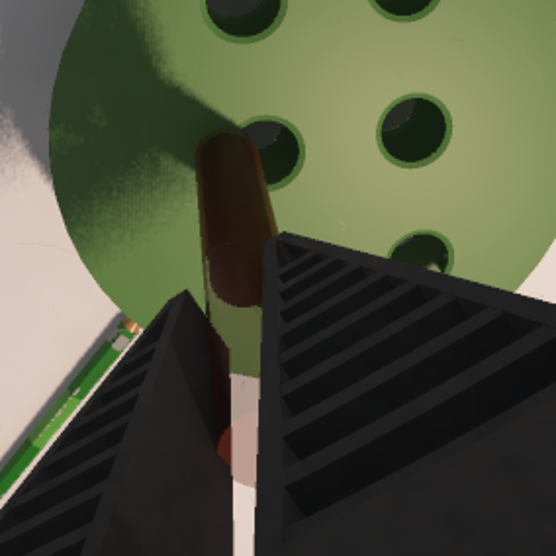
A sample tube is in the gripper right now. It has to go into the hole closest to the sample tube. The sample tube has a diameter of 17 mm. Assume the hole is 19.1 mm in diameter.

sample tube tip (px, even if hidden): (226, 156)
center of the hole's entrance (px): (264, 154)
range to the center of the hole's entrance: 21.4 cm
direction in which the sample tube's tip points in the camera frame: [-0.09, -0.52, 0.85]
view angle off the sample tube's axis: 23 degrees
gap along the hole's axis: 0 mm
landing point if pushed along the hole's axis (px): (226, 155)
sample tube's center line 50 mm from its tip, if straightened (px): (247, 240)
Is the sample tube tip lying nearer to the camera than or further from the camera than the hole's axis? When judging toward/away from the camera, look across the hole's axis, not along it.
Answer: nearer
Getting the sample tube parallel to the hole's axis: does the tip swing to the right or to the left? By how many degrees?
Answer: left, 2 degrees
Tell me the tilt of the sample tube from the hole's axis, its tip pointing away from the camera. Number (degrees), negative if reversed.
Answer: -1
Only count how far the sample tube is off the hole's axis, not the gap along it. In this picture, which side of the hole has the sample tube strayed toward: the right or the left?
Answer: It has strayed toward the left.
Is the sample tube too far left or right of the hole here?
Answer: left
